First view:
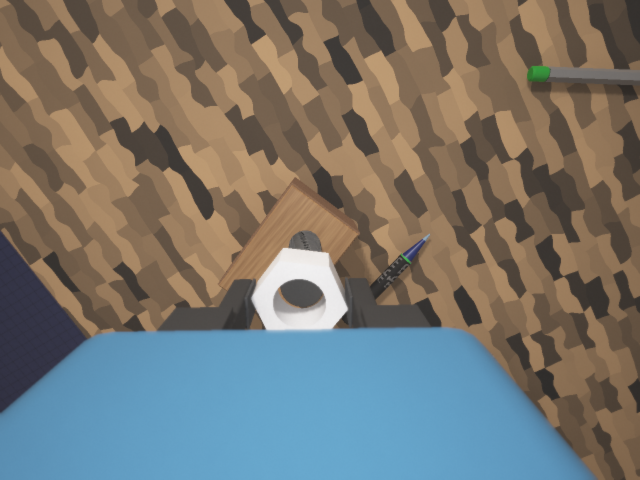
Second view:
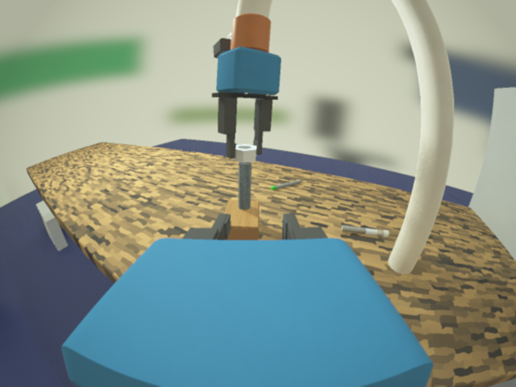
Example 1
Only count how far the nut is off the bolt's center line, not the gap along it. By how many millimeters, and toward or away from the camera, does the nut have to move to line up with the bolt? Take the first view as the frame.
2.6 mm away from the camera.

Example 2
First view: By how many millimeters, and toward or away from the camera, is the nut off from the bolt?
2.6 mm toward the camera.

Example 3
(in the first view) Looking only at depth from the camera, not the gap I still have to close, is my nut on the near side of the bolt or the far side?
It's on the near side.
